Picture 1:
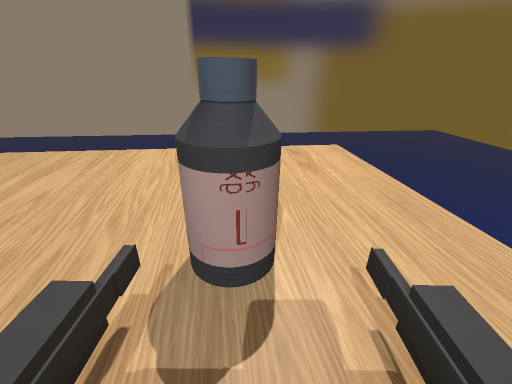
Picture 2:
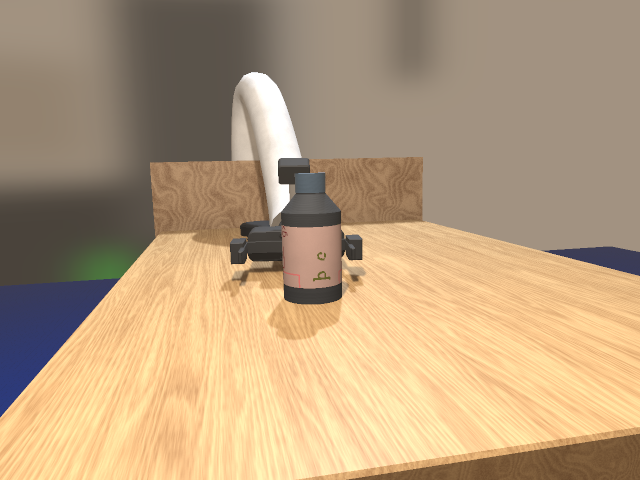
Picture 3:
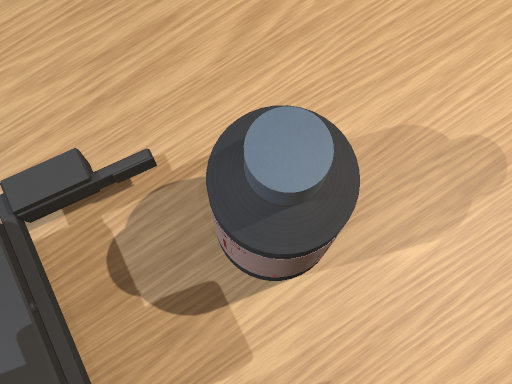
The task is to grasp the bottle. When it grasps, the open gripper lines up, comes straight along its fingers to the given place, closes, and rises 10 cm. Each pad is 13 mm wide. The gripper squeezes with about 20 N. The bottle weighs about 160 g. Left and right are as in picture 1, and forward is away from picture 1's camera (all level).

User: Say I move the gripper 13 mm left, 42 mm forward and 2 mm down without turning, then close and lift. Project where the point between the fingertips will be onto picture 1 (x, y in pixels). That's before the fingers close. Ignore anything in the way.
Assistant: (233, 214)

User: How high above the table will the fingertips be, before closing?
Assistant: 30 mm

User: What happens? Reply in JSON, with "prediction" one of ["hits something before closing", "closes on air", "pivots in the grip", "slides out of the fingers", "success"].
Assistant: {"prediction": "success"}

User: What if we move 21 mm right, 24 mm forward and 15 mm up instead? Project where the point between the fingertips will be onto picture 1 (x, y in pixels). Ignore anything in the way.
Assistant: (294, 204)

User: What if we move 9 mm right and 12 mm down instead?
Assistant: (272, 274)

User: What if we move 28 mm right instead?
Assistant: (312, 256)

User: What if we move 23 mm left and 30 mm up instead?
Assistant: (200, 199)
